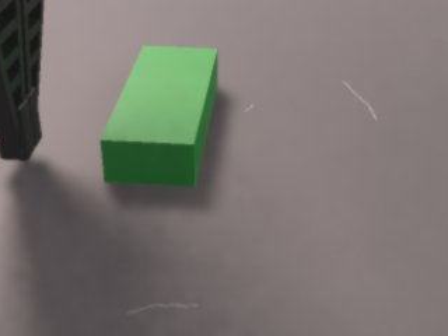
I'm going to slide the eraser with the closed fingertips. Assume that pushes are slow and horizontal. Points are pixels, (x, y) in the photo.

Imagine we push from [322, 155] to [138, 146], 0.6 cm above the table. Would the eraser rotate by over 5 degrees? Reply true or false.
true
